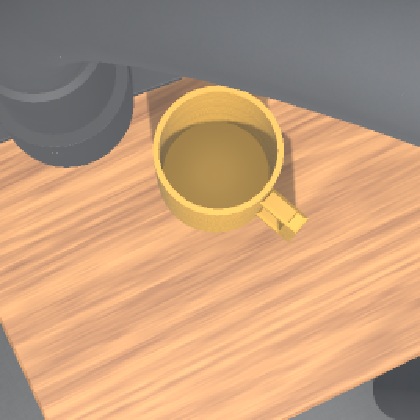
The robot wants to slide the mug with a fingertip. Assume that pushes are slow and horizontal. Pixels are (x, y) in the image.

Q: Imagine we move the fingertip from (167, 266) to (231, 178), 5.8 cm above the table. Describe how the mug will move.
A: It slides, and turns counterclockwise by about 15° (seen from above).
